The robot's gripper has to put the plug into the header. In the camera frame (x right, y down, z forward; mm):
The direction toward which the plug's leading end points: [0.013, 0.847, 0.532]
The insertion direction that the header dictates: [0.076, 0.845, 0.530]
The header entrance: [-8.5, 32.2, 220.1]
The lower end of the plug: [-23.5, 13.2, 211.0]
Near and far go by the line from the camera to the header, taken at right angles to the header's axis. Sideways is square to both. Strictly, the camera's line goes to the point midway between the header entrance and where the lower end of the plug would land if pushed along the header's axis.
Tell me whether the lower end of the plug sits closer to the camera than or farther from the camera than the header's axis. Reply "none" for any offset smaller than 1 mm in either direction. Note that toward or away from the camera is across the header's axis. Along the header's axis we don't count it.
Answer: farther
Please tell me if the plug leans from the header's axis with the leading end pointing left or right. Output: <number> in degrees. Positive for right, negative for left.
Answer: -4
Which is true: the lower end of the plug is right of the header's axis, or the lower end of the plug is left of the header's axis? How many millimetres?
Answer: left, 12.9 mm
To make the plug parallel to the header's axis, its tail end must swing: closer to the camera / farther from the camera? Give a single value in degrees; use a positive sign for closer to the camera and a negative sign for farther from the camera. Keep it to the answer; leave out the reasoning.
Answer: -1
